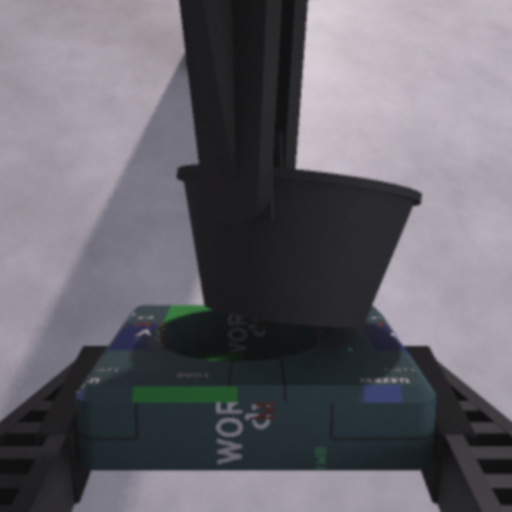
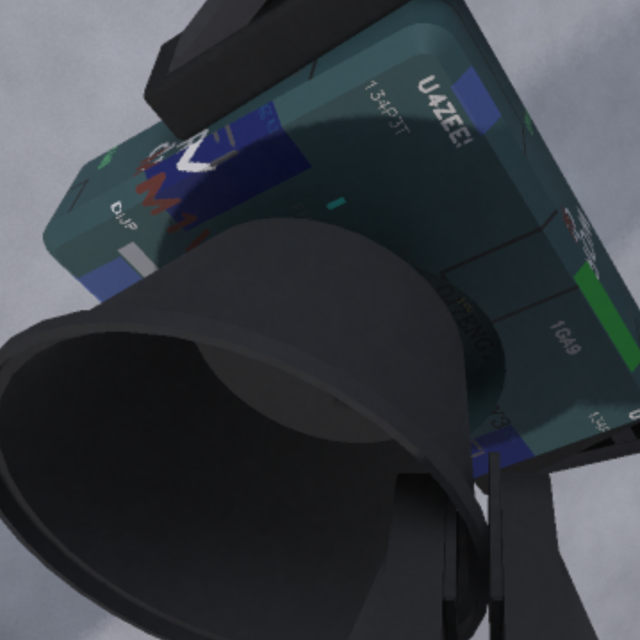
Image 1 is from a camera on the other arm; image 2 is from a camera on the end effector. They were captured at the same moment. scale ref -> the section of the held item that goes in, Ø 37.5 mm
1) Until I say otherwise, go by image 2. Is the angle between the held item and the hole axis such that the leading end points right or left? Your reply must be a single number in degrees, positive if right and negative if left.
12.1

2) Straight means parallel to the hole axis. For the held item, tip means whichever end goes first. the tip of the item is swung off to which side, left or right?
right

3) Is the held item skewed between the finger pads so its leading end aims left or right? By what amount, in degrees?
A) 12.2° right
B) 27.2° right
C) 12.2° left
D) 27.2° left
A

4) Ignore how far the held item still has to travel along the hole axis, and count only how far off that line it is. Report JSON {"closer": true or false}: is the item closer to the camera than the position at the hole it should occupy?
{"closer": true}

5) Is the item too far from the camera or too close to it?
Too close to the camera, by 9 mm.
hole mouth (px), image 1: (238, 331)
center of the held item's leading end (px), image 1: (283, 313)
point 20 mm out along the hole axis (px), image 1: (238, 248)
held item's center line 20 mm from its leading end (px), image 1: (293, 228)
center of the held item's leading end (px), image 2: (321, 340)
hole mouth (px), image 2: (363, 370)
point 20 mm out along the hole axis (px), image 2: (348, 485)
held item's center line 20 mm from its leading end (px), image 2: (261, 458)
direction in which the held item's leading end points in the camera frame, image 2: [0.21, -0.63, 0.74]
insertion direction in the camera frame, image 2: [0.00, -0.66, 0.75]
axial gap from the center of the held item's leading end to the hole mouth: 5 mm
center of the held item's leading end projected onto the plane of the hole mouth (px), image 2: (326, 316)
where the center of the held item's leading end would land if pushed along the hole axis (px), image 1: (283, 333)

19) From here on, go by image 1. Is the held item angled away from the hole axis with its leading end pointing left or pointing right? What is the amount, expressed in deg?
6.3° left

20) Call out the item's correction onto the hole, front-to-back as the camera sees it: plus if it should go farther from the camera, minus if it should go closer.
+1 mm

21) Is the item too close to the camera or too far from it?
Too close
